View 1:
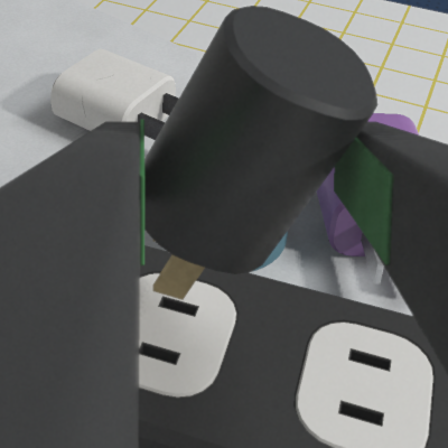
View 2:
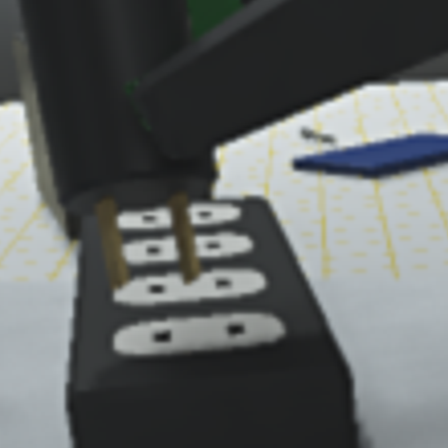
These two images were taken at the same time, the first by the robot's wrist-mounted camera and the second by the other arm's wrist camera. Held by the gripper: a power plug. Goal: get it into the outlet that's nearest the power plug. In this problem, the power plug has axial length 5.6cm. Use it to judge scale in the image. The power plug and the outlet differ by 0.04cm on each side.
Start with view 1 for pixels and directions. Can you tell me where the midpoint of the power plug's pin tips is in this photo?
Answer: (166, 268)
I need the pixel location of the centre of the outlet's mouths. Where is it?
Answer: (169, 329)
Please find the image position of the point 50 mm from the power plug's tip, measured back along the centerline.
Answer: (286, 82)
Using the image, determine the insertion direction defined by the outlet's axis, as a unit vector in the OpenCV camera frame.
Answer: [-0.03, 0.86, 0.50]
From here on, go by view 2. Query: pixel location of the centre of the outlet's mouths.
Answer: (199, 333)
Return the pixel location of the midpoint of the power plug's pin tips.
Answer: (157, 284)
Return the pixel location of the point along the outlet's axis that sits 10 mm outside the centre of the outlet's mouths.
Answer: (191, 277)
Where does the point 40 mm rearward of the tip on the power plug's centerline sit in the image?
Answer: (112, 53)
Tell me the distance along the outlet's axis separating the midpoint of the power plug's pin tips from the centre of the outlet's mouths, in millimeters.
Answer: 9.8 mm
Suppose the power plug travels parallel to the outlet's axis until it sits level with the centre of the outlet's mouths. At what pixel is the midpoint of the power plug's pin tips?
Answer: (164, 340)
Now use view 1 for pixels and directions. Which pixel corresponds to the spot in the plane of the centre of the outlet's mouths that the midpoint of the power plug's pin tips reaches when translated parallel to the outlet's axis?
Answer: (164, 303)
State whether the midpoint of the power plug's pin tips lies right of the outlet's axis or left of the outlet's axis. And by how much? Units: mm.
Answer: Left, 1.1 mm
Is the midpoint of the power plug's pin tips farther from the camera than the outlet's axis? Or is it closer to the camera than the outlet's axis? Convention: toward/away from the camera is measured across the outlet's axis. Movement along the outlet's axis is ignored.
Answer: Farther
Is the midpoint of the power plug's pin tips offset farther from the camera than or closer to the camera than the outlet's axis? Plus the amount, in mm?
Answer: Farther, 6.5 mm
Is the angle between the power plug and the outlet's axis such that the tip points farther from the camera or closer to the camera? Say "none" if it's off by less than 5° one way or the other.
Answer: none
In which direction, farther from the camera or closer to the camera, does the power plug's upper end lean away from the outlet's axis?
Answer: Closer
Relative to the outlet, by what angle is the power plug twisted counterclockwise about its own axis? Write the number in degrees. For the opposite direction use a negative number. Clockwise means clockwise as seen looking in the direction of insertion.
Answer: 19
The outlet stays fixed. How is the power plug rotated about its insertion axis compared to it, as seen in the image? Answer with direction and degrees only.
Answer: counterclockwise 19 degrees
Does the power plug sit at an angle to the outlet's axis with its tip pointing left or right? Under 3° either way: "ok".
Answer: Left
